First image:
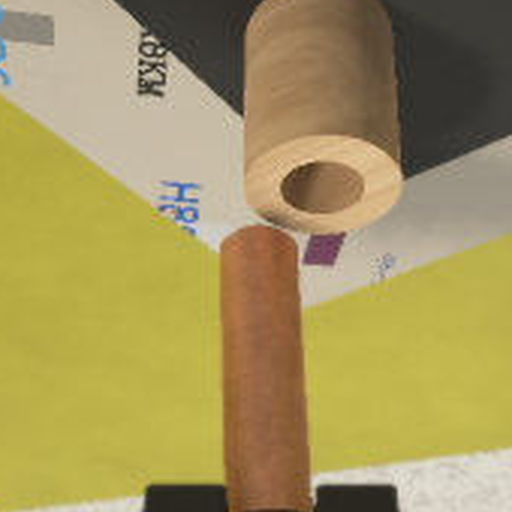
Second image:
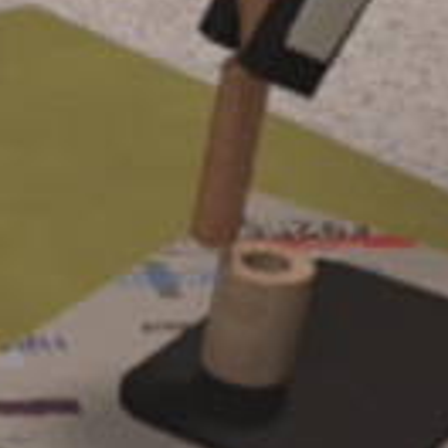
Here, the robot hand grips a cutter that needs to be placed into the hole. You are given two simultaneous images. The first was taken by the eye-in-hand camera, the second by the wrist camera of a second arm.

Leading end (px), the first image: (258, 243)
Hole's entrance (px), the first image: (322, 188)
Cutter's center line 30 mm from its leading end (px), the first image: (268, 492)
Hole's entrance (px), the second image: (266, 262)
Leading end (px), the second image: (213, 240)
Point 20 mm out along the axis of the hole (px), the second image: (287, 158)
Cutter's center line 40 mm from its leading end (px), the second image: (255, 27)
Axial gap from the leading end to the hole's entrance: 1.8 mm
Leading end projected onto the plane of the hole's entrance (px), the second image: (211, 248)
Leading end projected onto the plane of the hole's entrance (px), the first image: (258, 230)
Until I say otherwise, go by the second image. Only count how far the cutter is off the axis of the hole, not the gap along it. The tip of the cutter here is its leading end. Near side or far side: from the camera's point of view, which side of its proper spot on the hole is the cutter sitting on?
Far side
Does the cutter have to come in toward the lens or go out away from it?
in
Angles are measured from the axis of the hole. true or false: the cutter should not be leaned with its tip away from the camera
true
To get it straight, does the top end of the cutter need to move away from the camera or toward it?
Away
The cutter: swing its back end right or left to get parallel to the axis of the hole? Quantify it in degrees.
Left, 1°
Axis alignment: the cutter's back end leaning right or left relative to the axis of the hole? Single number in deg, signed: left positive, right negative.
-1
